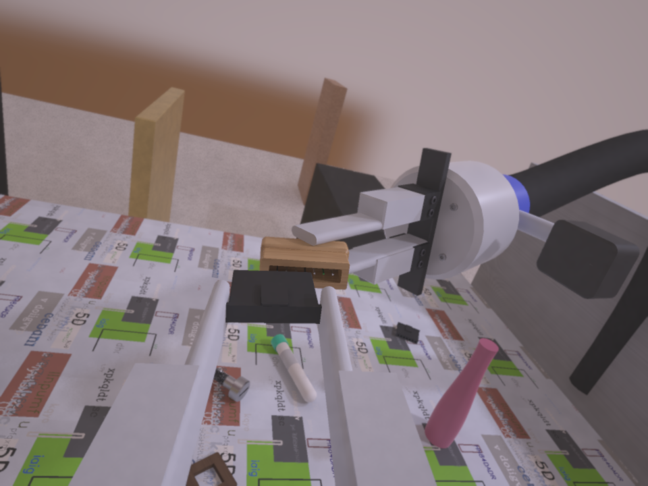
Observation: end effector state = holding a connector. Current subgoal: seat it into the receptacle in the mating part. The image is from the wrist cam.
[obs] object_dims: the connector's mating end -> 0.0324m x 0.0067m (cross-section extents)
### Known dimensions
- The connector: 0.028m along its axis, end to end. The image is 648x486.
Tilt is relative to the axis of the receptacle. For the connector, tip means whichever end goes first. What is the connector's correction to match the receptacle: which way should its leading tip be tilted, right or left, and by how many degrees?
Right, 4 degrees
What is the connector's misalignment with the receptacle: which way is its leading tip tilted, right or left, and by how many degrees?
Left, 4 degrees
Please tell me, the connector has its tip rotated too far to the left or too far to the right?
Too far to the left.
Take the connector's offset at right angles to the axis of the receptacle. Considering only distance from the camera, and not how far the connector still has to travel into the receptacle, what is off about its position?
It is too close to the camera
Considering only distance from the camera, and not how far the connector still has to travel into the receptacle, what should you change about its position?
Move it farther from the camera
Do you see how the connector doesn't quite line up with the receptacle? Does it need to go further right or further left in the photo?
It needs to go further right.
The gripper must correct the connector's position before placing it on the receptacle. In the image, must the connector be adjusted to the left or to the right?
To the right
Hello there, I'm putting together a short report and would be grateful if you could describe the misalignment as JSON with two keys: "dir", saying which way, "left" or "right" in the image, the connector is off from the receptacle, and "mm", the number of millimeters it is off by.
{"dir": "left", "mm": 14}
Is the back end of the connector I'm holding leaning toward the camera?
No.
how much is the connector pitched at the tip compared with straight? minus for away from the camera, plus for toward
+2°
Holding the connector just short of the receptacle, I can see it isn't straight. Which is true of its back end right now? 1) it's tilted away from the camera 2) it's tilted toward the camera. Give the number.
1
